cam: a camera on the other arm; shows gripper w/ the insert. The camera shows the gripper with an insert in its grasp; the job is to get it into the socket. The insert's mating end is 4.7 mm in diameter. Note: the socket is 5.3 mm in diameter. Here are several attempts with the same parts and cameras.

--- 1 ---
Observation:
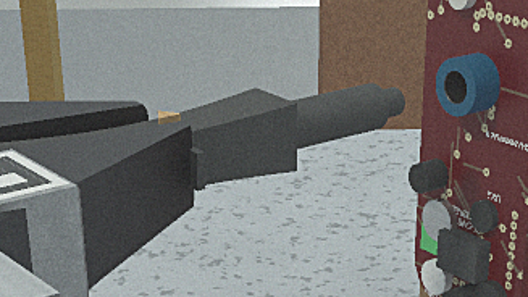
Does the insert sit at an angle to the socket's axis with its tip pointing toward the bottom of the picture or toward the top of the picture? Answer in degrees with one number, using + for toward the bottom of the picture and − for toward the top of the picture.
0

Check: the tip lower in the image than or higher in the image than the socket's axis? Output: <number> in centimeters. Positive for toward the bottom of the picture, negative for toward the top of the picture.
0.00
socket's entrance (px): [455, 87]
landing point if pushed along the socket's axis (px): [454, 87]
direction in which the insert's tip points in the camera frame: [0.80, -0.31, 0.51]

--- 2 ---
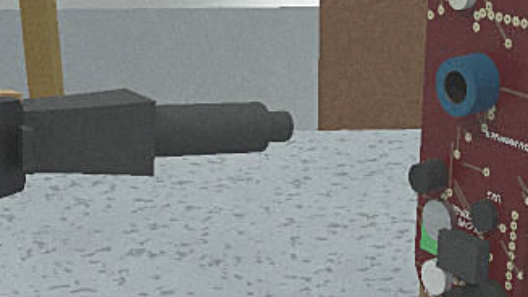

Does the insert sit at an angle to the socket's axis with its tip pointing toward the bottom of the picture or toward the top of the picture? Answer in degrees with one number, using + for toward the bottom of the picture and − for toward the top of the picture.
9

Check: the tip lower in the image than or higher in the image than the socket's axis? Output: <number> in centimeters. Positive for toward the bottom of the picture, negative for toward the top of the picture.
-0.01
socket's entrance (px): [455, 87]
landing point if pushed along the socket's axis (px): [464, 84]
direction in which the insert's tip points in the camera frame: [0.87, -0.15, 0.48]

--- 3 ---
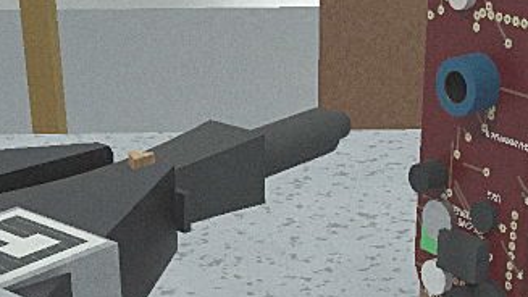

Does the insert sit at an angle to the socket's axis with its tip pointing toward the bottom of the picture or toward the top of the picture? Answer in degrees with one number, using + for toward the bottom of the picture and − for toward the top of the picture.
-4

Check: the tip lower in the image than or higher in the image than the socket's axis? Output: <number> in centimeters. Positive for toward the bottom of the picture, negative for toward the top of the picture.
0.14
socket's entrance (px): [455, 87]
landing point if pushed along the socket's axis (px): [452, 97]
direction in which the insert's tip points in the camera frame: [0.65, -0.39, 0.65]

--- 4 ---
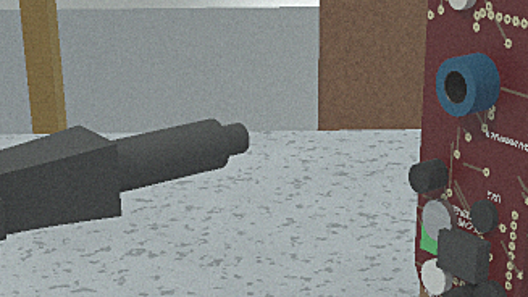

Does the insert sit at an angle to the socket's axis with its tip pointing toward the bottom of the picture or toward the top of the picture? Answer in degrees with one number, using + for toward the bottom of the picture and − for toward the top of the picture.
0

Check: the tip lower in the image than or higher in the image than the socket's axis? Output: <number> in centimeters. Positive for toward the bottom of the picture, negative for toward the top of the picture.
0.00
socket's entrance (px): [455, 87]
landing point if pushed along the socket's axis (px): [455, 87]
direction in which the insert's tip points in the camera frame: [0.80, -0.31, 0.51]

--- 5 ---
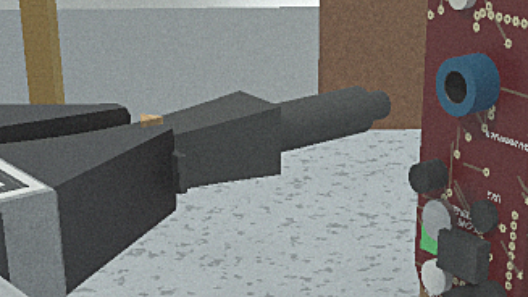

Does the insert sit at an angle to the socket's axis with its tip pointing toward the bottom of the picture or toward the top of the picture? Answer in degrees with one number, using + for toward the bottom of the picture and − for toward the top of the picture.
0

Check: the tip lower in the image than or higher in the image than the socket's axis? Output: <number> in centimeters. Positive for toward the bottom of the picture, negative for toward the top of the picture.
-0.01
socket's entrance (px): [455, 87]
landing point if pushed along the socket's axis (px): [454, 87]
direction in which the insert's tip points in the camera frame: [0.80, -0.31, 0.51]
